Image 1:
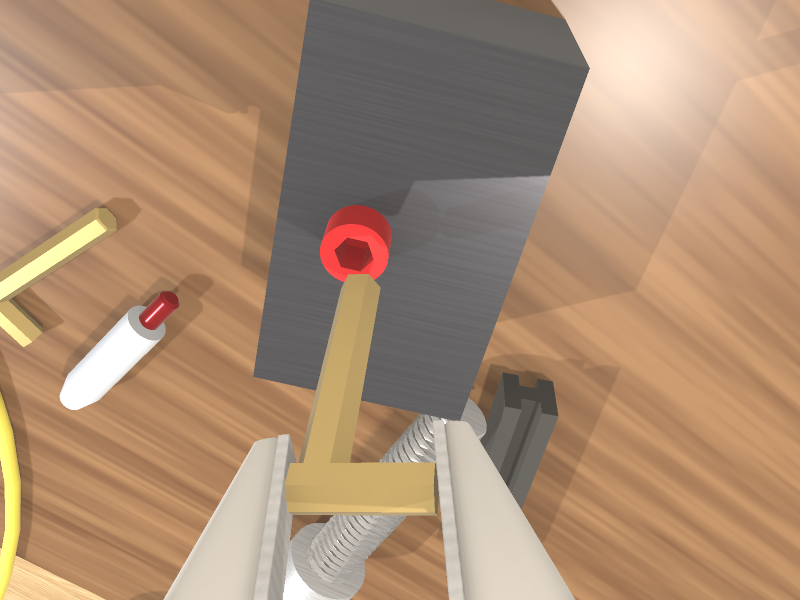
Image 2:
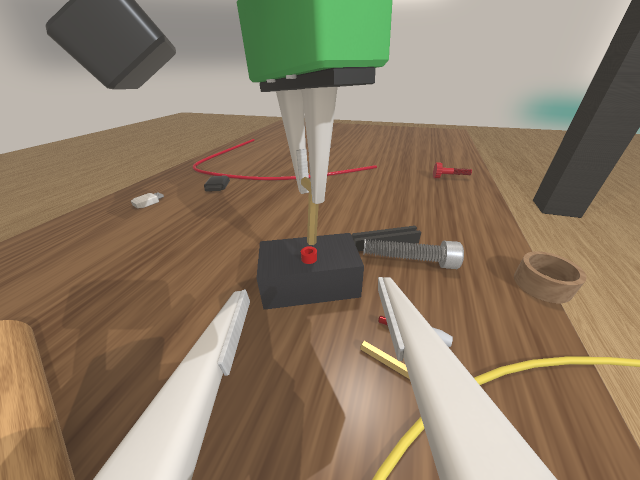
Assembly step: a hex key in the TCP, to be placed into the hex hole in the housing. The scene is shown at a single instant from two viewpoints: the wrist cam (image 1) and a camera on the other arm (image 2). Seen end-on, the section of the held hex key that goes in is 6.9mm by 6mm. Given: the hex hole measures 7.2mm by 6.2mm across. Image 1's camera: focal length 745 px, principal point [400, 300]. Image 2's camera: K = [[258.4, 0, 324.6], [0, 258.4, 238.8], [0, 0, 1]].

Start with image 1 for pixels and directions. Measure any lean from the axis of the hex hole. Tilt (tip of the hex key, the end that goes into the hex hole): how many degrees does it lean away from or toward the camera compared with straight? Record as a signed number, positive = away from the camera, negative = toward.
-5°
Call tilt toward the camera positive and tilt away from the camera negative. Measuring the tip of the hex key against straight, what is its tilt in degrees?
+5°
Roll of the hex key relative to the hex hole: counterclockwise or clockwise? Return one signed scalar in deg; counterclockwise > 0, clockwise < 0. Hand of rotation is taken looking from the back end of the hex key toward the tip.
19
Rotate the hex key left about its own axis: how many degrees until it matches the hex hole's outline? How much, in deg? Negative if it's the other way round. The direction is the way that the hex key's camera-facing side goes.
-19
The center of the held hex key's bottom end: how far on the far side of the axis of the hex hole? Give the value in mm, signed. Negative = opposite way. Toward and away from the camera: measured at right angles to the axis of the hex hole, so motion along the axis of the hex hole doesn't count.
2.7
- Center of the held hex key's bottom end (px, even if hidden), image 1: [361, 286]
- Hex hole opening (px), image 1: [354, 254]
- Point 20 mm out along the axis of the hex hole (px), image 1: [338, 319]
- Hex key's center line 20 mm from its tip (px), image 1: [344, 366]
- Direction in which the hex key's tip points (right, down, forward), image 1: [0.09, -0.61, 0.79]
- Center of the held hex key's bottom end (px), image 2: [311, 243]
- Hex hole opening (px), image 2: [308, 251]
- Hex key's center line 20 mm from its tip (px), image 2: [312, 219]
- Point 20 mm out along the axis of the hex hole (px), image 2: [307, 228]
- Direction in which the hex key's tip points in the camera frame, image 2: [-0.07, 0.82, 0.56]
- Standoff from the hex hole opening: 5.5 mm
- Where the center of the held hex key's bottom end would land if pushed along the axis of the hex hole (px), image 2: [311, 248]
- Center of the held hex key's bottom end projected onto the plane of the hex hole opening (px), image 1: [364, 270]
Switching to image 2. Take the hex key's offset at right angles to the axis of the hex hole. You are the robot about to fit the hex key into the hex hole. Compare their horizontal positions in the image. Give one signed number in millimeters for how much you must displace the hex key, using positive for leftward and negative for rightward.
+2.5 mm
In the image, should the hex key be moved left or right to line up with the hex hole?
Left
